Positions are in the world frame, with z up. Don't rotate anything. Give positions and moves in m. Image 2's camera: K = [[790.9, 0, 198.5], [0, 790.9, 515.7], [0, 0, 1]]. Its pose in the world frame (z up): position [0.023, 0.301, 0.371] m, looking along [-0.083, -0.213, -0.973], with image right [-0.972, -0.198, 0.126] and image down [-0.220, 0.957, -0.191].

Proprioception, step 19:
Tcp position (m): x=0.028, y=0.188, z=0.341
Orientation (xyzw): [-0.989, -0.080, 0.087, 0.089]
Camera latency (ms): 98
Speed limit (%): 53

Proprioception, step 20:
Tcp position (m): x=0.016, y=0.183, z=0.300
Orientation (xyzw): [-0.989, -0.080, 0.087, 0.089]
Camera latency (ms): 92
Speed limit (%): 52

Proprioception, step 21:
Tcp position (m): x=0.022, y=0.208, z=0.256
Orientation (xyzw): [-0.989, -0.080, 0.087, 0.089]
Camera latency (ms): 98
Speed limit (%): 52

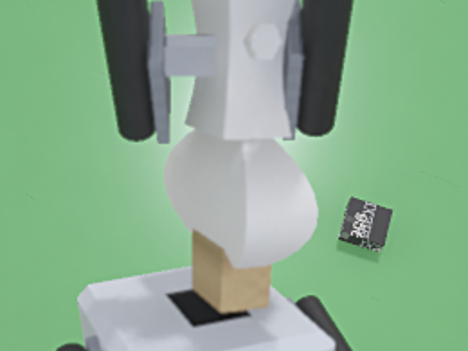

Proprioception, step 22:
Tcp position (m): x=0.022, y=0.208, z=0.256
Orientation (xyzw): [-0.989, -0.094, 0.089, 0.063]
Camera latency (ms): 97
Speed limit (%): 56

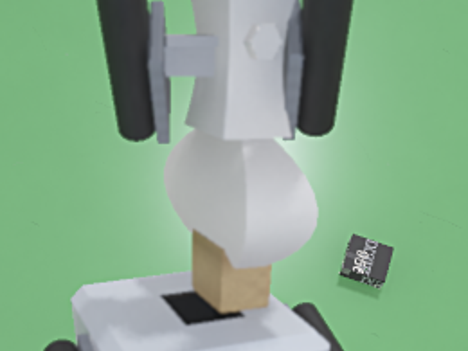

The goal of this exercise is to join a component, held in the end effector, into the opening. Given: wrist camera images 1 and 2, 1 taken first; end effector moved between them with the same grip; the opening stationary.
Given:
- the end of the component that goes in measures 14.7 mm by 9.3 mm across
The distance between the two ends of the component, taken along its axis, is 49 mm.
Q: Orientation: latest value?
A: [-0.989, -0.094, 0.089, 0.063]
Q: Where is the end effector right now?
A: x=0.022, y=0.208, z=0.256
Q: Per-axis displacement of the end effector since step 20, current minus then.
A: x=0.006, y=0.025, z=-0.044
